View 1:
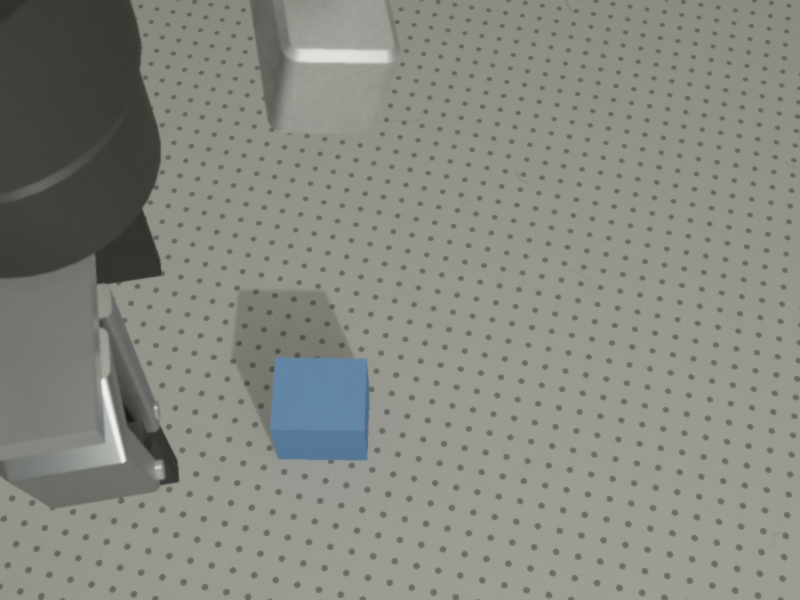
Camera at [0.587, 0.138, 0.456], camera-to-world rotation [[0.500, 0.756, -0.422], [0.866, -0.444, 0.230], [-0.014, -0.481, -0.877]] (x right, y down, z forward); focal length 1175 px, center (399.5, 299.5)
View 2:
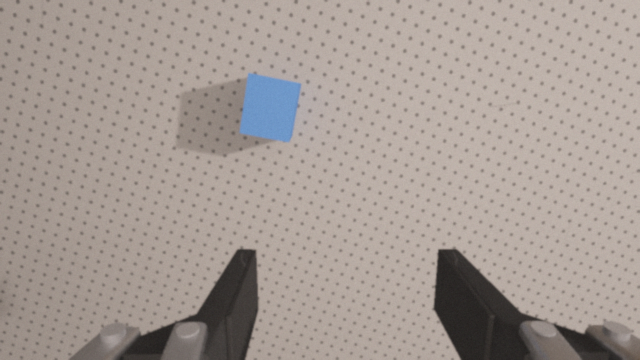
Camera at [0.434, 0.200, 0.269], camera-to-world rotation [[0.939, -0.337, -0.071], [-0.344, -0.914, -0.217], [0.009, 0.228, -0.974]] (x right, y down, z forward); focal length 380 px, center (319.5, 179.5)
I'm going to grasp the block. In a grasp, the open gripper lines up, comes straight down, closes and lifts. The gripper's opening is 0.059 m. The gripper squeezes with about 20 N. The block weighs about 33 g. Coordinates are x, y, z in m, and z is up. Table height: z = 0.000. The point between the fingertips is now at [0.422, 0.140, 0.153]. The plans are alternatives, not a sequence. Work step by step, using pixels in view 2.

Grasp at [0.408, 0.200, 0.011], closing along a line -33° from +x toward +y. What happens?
Open fingertips: [236, 95] and [323, 114]
Their height above the table: 0.011 m
Way in: clear.
The fingers overlap it by 0.021 m from their tips.
Width at the pads: 0.031 m
Once gripped, the pads press on it head-on.
Weight: about 33 g
Center of mass: [272, 107], 0.002 m horizontally from the middle of where it's gripped
The pads can hold that.
Answer: It's held firmly, and lifts cleanly.

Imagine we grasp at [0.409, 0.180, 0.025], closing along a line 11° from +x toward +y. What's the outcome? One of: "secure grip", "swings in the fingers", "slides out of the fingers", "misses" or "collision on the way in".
Open fingertips: [252, 159] and [330, 110]
Their height above the table: 0.025 m
Way in: clear.
The fingers overlap it by 0.007 m from their tips.
They meet a corner or a slope.
That's too steep for friction to hold.
Answer: slides out of the fingers

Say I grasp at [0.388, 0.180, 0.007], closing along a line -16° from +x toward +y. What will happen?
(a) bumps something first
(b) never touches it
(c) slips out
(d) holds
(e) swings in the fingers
Open fingertips: [222, 145] and [307, 139]
Their height above the table: 0.007 m
Way in: clear.
The fingers overlap it by 0.025 m from their tips.
They meet a corner or a slope.
That's too steep for friction to hold.
Answer: c

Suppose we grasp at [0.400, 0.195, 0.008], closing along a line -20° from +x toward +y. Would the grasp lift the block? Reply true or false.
Open fingertips: [228, 115] and [315, 116]
Their height above the table: 0.008 m
Way in: clear.
The fingers overlap it by 0.024 m from their tips.
Width at the pads: 0.035 m
Once gripped, the pads press on it head-on.
Weight: about 33 g
Center of mass: [272, 107], 0.007 m horizontally from the middle of where it's gripped
The pads can hold that.
Answer: true

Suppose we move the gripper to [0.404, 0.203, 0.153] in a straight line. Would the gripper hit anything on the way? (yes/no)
Path of the gripper's tip: [346, 279] to [218, 116]
Height above the table: 0.153 m to 0.153 m
Nothing is in the way.
Answer: no

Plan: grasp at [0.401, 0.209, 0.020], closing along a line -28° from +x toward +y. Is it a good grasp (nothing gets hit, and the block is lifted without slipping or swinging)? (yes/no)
Open fingertips: [216, 88] and [309, 101]
Their height above the table: 0.020 m
Way in: clear.
The fingers overlap it by 0.011 m from their tips.
Width at the pads: 0.031 m
Once gripped, the pads press on it head-on.
Weight: about 33 g
Center of mass: [272, 107], 0.008 m horizontally from the middle of where it's gripped
The pads can hold that.
Answer: yes
